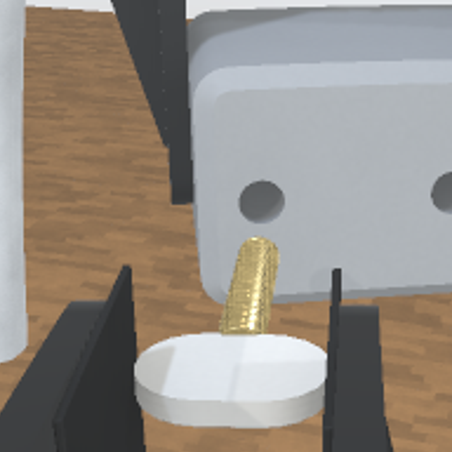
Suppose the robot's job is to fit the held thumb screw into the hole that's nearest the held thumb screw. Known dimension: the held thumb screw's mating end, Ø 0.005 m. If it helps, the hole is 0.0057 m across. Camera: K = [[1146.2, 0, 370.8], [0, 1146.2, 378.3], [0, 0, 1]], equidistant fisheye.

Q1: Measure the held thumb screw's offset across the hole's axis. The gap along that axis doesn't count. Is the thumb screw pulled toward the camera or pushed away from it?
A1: pushed
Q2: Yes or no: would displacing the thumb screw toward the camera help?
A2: Yes
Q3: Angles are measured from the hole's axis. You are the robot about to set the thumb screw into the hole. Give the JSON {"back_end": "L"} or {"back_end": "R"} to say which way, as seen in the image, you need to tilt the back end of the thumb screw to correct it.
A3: {"back_end": "R"}
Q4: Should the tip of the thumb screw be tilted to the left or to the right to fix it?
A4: The tip should be tilted to the left.
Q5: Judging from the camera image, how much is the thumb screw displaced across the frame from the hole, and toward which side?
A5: 2 mm toward the left
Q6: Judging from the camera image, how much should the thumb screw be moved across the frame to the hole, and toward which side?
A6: 2 mm toward the right
